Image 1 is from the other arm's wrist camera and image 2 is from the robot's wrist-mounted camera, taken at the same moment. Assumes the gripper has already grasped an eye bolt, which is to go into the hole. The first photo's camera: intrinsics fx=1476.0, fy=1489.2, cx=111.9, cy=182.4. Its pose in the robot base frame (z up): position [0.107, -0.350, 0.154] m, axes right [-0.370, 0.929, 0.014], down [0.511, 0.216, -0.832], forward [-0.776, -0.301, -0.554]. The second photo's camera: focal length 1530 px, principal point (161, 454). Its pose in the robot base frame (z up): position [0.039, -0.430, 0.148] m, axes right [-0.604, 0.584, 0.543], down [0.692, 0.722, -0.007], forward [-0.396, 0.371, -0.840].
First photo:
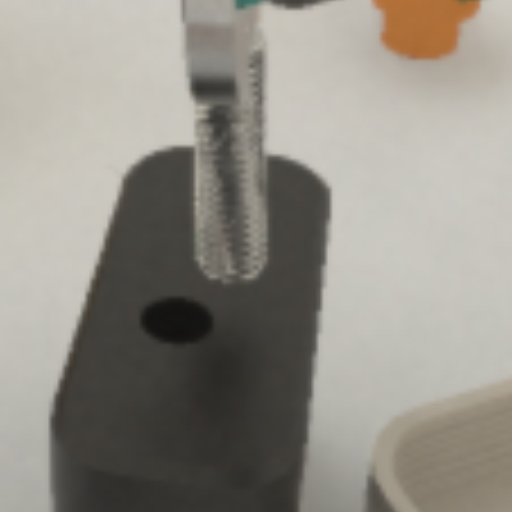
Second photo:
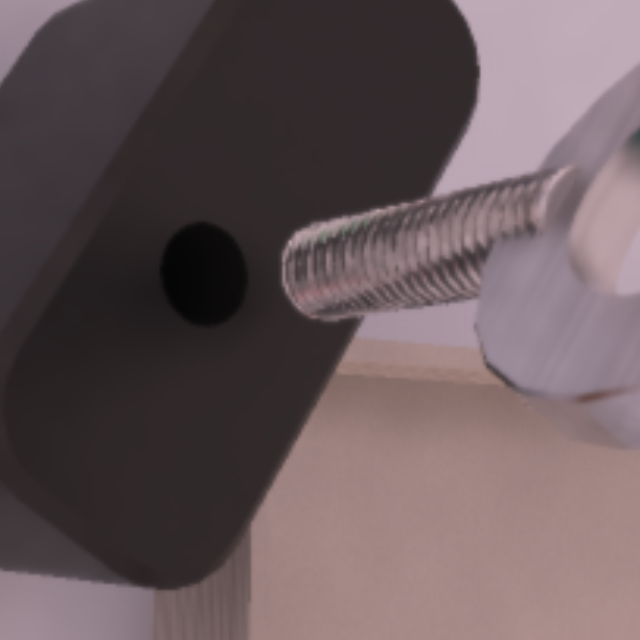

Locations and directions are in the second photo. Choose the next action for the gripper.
Swing the eye bolt's rear end 5° farther from the camera, pivoting on its leading end. Shift the eye bolt 1.5 mm up in the image and 6.6 mm closer to the camera. Then slide it straight in.

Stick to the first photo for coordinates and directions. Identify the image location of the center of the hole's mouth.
(176, 320)

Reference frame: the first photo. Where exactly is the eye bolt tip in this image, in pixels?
(231, 262)

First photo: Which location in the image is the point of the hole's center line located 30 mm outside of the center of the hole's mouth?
(187, 98)

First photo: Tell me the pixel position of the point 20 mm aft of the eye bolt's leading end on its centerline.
(229, 118)

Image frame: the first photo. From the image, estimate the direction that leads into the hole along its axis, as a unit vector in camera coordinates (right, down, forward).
[-0.01, 0.83, 0.55]

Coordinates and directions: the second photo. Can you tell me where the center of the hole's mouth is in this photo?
(204, 274)

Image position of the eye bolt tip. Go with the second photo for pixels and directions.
(318, 272)

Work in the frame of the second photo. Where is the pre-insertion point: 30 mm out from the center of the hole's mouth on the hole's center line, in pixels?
(462, 226)

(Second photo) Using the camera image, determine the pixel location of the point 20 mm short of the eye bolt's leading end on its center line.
(480, 242)

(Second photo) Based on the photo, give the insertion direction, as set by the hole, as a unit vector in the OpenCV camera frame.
[-0.54, 0.01, 0.84]

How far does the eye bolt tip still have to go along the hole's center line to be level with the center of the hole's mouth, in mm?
6.5 mm

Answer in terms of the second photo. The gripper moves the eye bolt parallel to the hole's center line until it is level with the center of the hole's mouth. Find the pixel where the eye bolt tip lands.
(270, 280)

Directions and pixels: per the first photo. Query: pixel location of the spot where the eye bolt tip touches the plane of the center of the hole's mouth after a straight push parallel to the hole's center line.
(227, 306)
